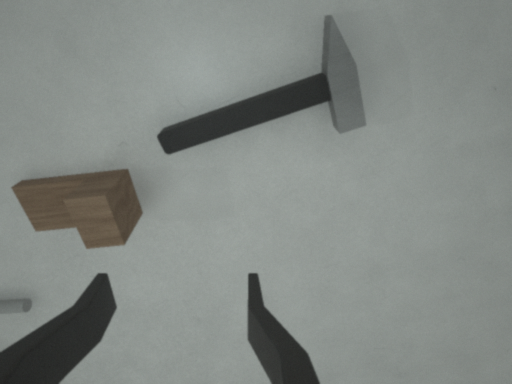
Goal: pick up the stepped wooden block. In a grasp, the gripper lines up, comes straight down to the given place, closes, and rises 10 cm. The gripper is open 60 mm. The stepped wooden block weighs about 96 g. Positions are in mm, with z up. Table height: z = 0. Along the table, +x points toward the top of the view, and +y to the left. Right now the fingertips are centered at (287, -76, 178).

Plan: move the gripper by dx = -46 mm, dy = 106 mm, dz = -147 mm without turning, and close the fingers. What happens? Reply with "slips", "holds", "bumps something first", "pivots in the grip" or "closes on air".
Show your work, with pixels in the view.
Open fingertips: (71, 209) and (136, 209)
Their height above the table: 32 mm
Way in: clear.
The fingers overlap it by 23 mm from their tips.
Width at the pads: 38 mm
Once gripped, the pads press on it about 5° from head-on.
Weight: about 96 g
Center of mass: (91, 205), 20 mm horizontally from the middle of where it's gripped
The pads can hold that.
Answer: holds

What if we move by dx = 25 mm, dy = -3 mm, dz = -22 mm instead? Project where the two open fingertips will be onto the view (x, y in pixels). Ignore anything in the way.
(125, 217) and (253, 218)

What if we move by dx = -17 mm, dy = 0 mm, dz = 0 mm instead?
(120, 317) and (248, 317)
